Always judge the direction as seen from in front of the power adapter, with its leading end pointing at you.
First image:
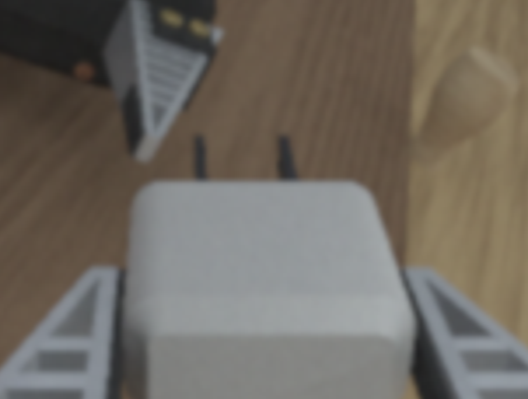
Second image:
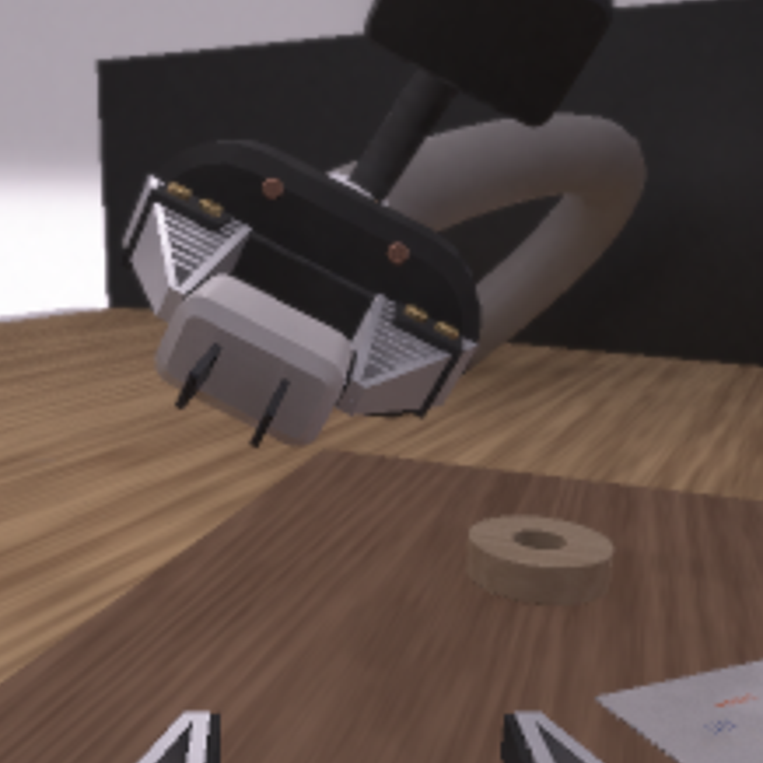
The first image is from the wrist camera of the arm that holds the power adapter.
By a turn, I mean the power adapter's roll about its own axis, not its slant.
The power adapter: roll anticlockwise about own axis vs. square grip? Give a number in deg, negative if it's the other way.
0
